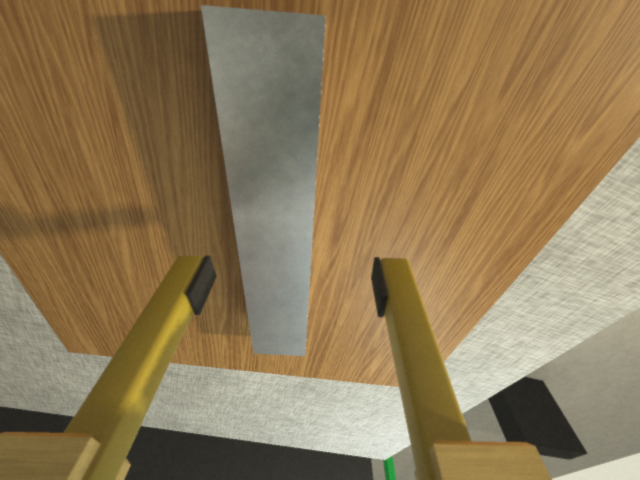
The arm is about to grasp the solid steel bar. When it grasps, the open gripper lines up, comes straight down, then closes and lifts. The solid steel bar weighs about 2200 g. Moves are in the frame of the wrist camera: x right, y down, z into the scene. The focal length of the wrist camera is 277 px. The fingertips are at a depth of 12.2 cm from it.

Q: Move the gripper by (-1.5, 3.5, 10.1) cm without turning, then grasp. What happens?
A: It swings in the fingers, since they grip too far from its center of mass.

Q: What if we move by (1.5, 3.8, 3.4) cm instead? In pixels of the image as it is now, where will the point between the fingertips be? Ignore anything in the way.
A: (325, 327)

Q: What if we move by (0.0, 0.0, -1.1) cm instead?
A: (290, 269)

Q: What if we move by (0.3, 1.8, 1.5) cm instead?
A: (302, 299)

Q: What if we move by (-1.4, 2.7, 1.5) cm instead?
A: (268, 318)
